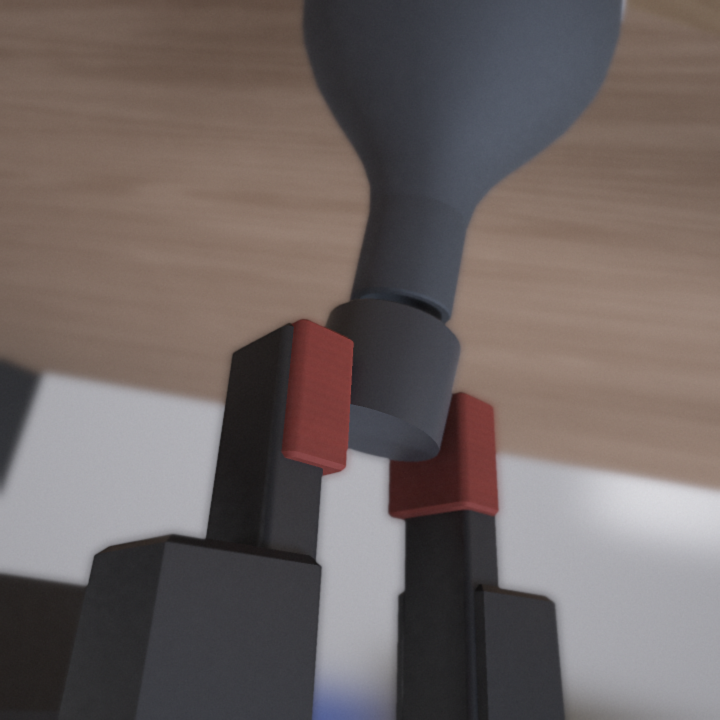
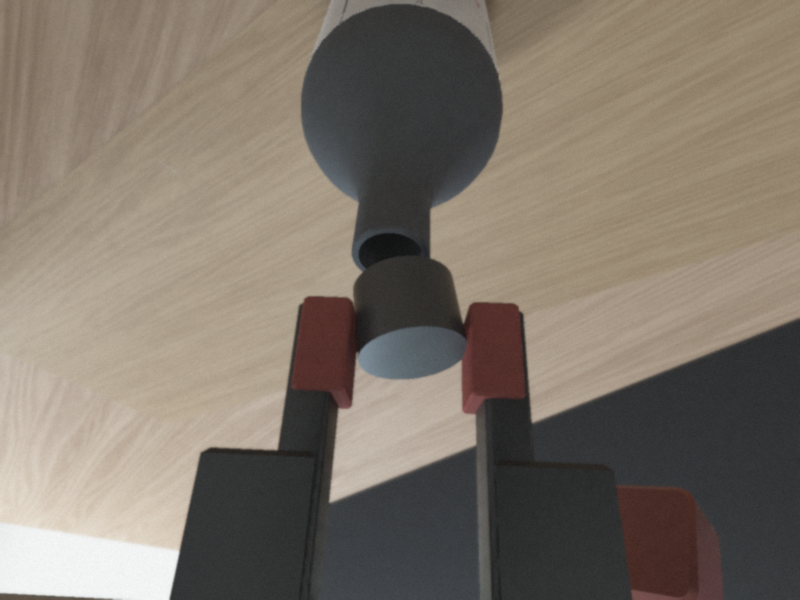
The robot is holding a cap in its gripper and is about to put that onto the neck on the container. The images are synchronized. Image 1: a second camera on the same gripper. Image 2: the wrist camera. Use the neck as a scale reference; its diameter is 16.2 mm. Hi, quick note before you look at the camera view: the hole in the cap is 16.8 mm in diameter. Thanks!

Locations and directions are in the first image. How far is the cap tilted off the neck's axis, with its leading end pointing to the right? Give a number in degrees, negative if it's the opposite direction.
4

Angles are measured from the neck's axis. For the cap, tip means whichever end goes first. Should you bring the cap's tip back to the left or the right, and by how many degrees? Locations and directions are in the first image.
The left, 4°

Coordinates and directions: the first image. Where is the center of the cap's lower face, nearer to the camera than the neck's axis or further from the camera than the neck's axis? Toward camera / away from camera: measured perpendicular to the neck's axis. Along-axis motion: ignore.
Nearer

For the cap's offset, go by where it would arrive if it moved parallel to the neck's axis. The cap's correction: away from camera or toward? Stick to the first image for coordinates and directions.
Away from the camera.

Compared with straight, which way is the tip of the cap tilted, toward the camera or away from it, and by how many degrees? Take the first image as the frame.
Away from the camera, 9°

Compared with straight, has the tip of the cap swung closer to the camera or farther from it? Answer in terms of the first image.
farther
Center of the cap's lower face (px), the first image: (393, 335)
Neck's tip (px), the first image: (399, 310)
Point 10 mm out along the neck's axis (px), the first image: (387, 371)
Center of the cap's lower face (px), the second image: (403, 287)
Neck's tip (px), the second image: (390, 256)
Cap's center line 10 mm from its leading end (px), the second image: (409, 329)
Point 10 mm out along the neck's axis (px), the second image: (387, 294)
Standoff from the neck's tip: 5.5 mm
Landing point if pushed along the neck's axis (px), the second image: (404, 266)
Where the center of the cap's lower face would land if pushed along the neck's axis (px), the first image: (400, 301)
